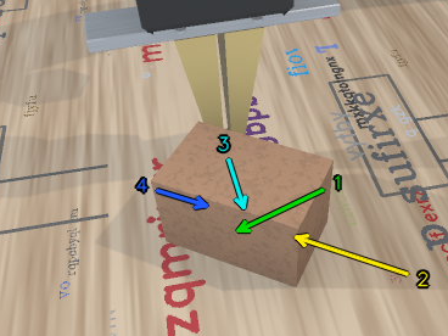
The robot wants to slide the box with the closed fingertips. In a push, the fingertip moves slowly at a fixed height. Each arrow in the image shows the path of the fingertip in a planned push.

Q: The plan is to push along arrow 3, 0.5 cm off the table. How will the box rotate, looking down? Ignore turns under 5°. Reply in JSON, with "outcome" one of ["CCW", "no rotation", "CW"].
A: {"outcome": "CCW"}
